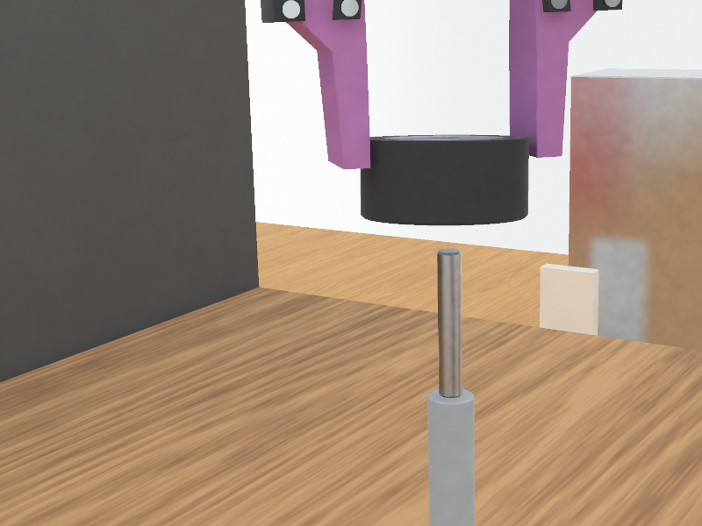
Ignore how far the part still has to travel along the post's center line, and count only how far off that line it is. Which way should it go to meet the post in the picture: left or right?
Right
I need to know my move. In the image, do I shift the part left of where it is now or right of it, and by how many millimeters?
Right of it, 1.4 mm
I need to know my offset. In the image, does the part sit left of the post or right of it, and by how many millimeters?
Left of it, 1.4 mm
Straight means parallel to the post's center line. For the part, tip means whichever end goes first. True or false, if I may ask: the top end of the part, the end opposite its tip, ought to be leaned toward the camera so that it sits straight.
True
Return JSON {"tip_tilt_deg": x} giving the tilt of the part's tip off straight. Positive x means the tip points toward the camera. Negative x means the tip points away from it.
{"tip_tilt_deg": 5}
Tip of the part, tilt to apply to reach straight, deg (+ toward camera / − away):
-5°
